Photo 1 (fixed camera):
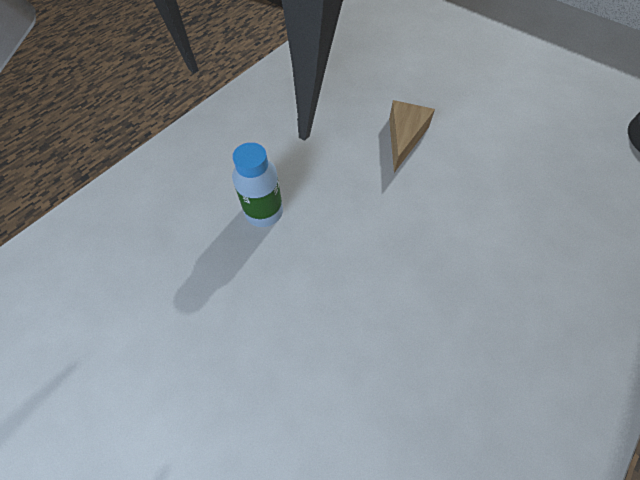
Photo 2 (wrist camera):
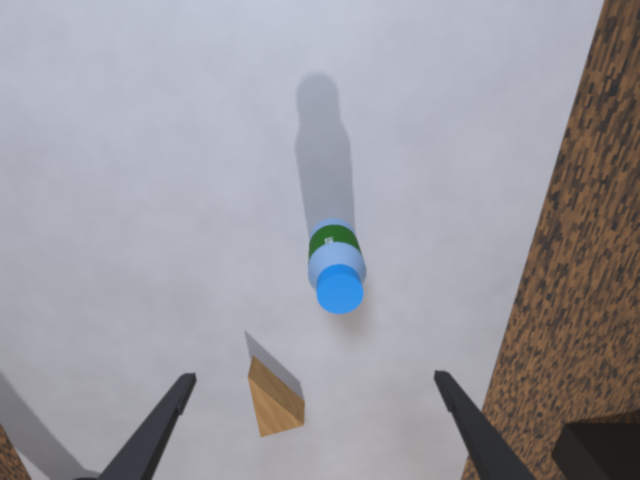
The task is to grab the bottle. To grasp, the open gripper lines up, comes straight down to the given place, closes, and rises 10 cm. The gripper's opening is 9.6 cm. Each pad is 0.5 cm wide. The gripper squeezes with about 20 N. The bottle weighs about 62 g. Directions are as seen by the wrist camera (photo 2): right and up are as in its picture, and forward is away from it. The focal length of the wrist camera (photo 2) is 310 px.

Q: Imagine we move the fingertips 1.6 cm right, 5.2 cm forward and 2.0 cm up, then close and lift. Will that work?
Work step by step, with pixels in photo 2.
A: Open fingertips: (260, 301) and (428, 300)
Their height above the table: 9.1 cm
Way in: clear.
Between the pads: nothing. They close 0.7 cm short of it.
Answer: No
